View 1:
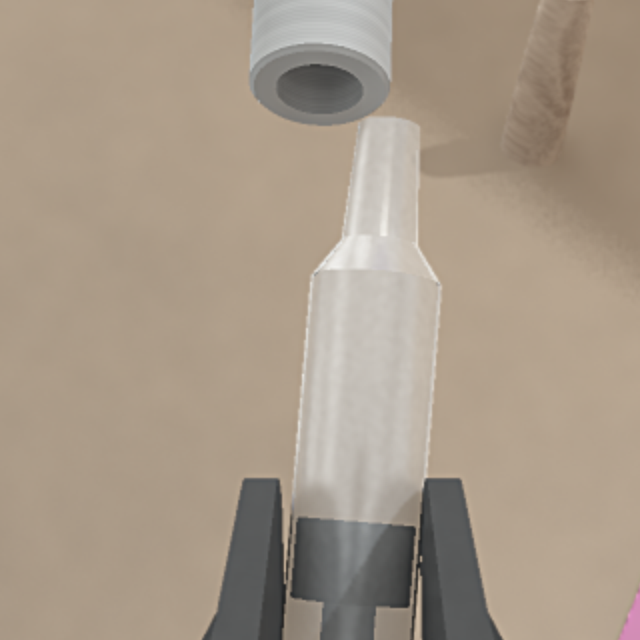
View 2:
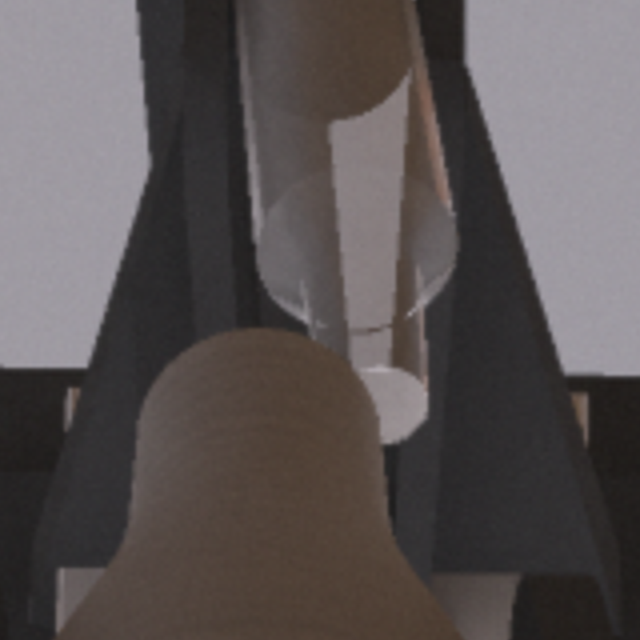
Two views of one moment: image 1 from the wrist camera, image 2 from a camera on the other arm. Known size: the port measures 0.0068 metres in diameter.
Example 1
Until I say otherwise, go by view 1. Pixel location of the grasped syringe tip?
[389, 126]
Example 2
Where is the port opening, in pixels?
[319, 90]
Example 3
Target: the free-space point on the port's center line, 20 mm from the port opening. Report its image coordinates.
[308, 326]
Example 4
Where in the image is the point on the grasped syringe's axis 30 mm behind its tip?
[357, 515]
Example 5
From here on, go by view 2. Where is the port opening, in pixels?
[259, 437]
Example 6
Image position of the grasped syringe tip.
[378, 406]
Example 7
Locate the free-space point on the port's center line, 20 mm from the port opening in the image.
[259, 275]
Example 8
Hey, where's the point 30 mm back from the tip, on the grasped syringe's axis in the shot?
[330, 57]
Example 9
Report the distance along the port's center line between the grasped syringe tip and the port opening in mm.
3 mm
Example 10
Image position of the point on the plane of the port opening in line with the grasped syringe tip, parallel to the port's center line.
[380, 432]
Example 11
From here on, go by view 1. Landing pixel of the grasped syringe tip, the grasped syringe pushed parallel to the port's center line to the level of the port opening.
[389, 93]
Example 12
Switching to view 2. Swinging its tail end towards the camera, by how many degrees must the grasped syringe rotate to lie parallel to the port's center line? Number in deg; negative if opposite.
-15
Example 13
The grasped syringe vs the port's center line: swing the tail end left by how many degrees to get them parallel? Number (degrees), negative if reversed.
-2
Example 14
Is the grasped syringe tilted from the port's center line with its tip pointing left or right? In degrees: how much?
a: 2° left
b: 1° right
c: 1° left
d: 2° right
d
